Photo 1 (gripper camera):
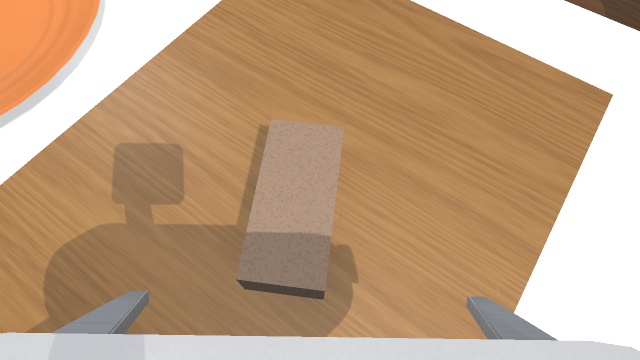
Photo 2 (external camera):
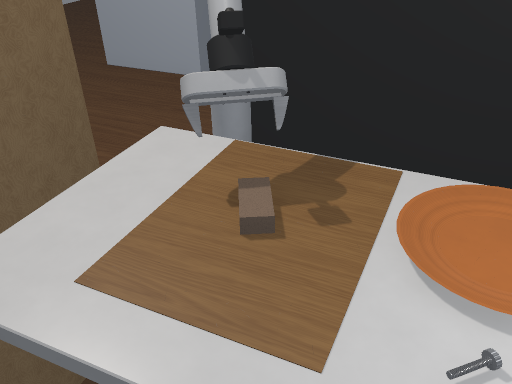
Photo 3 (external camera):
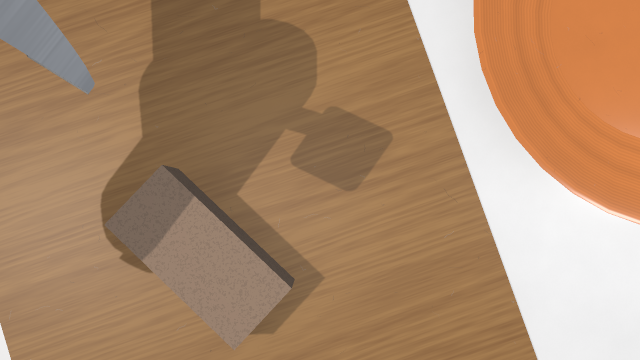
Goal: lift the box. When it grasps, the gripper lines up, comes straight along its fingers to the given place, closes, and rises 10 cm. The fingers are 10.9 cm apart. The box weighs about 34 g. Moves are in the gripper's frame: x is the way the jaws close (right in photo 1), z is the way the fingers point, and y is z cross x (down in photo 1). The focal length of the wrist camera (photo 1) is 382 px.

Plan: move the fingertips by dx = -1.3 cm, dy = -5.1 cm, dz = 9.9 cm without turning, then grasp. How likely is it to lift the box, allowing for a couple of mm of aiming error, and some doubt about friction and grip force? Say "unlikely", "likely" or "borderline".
unlikely
